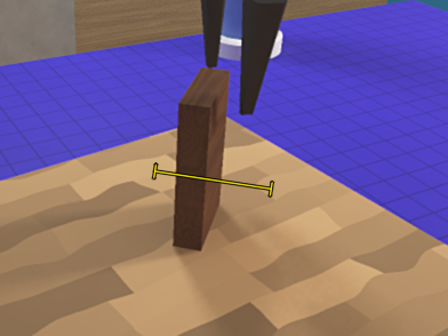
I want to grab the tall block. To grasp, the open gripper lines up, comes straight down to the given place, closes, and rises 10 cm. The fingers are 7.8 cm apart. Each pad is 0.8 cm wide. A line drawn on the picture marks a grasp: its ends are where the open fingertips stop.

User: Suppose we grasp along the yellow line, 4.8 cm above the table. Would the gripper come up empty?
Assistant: No.
